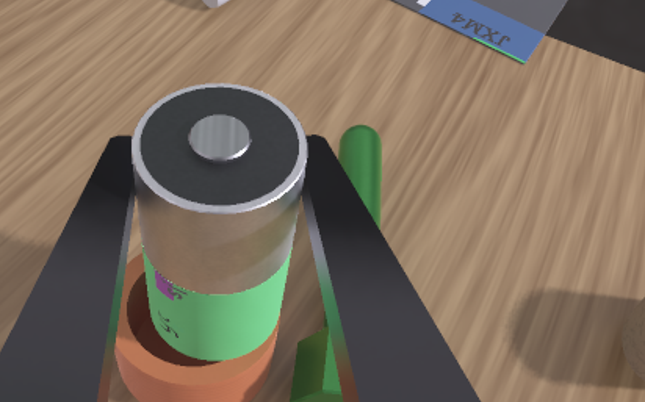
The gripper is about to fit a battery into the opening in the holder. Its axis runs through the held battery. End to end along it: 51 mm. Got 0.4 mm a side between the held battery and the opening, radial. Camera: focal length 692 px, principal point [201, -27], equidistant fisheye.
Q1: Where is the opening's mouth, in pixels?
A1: [193, 307]
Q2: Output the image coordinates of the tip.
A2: [215, 304]
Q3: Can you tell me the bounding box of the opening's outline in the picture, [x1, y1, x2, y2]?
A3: [126, 253, 259, 366]
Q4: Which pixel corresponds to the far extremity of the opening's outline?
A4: [194, 253]
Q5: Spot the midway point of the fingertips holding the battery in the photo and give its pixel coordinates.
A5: [217, 145]
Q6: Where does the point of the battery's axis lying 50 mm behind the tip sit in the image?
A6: [219, 141]
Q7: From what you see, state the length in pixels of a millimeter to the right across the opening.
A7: 5.0
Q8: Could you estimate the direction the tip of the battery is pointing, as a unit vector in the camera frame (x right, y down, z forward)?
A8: [0.00, 0.83, 0.56]
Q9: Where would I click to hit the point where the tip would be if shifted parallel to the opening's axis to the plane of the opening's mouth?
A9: [215, 304]
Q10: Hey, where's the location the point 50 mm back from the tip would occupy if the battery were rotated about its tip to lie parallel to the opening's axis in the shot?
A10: [219, 141]
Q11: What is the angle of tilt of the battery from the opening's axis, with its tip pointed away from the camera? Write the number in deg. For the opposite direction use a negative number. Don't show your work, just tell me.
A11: 0
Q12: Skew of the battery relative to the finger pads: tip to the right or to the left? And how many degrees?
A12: 0°
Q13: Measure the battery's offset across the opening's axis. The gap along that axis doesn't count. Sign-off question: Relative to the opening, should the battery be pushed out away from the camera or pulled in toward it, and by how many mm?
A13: In toward the camera, 1 mm
